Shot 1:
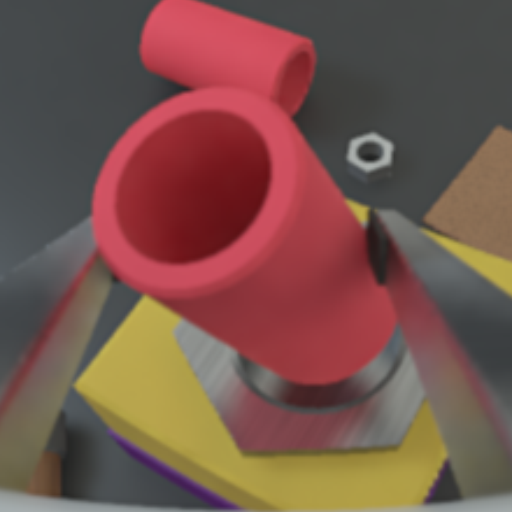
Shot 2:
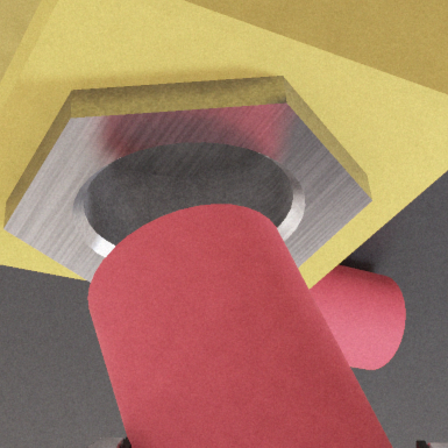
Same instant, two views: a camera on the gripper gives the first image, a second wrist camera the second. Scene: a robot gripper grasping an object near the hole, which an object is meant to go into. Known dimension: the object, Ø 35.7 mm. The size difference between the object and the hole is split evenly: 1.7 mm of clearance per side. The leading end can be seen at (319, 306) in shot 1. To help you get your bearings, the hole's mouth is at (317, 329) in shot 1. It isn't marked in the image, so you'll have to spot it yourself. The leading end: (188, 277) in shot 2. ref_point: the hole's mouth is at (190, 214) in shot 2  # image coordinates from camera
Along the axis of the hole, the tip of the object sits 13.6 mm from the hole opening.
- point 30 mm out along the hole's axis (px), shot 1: (311, 269)
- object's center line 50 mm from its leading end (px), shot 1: (228, 221)
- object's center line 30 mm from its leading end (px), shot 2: (248, 423)
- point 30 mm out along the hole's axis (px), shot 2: (199, 365)
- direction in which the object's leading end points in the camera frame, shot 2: [-0.36, -0.65, 0.67]
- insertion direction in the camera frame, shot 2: [-0.09, -0.79, 0.60]
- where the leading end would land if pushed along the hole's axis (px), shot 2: (185, 213)
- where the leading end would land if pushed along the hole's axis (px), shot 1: (321, 330)
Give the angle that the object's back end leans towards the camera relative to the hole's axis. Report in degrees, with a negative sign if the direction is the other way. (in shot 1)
7
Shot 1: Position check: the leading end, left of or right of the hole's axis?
right
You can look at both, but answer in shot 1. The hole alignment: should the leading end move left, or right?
left
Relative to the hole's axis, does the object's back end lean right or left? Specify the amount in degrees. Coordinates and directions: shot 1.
left, 16 deg
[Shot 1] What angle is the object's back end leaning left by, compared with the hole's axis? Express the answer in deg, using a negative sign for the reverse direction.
16
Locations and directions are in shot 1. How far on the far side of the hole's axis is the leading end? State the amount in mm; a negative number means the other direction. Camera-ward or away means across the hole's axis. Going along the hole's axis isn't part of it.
-0.5
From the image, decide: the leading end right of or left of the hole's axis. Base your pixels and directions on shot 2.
left
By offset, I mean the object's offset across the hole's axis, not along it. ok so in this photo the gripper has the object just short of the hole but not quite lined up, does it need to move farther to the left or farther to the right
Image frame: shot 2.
farther to the right
